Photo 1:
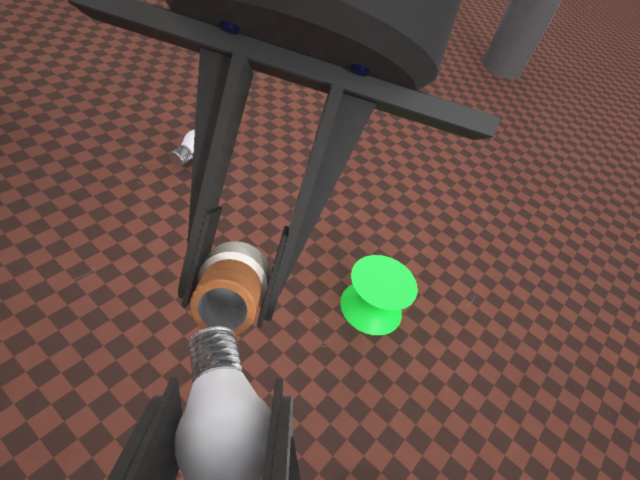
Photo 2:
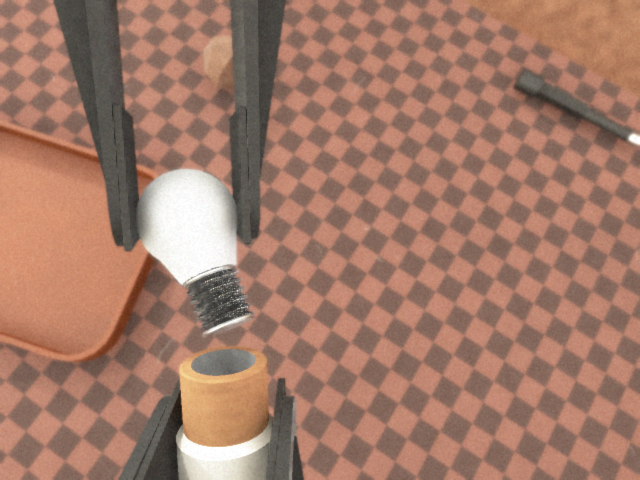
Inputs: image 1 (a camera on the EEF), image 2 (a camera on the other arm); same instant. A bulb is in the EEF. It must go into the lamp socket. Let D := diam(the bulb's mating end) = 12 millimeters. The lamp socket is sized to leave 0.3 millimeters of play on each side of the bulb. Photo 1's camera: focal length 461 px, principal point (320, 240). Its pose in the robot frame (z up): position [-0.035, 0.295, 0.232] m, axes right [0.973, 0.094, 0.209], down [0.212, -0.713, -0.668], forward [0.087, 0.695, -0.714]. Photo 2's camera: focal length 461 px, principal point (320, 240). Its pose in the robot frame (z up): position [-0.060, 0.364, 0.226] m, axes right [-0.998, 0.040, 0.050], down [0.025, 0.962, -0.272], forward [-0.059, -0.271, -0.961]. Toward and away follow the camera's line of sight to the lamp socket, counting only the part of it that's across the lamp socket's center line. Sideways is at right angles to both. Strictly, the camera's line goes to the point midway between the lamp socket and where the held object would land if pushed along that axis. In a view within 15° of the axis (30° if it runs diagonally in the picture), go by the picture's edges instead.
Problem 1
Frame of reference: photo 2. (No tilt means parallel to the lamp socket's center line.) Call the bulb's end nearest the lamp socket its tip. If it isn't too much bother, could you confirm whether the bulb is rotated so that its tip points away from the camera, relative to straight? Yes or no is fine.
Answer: No

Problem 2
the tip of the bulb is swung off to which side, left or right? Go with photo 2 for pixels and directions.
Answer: right

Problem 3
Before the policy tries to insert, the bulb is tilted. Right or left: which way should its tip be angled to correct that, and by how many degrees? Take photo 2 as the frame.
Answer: Left, 18 degrees

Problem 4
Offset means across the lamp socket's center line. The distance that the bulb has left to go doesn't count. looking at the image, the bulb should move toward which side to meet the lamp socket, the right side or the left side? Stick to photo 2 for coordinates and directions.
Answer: the left side

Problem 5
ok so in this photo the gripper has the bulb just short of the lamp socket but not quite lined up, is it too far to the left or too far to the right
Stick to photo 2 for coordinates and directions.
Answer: too far to the right

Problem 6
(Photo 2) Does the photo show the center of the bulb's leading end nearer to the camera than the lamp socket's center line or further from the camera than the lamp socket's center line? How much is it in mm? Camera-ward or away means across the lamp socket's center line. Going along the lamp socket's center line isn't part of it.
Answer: 5.7 mm further

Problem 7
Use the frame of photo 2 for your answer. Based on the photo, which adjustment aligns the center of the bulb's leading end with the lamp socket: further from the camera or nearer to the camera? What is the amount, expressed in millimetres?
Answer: 5.7 mm nearer
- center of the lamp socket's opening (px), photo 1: (222, 309)
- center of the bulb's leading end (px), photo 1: (212, 339)
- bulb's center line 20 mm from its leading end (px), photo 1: (223, 414)
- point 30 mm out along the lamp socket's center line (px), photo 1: (193, 387)
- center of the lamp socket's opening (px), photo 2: (223, 361)
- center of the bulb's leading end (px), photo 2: (230, 327)
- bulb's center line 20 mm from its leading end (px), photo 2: (196, 241)
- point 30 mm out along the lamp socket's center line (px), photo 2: (216, 210)
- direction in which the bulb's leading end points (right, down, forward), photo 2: [0.39, 0.90, -0.18]
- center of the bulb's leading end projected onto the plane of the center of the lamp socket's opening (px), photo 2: (231, 349)
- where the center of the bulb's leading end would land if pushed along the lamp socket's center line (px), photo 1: (216, 328)
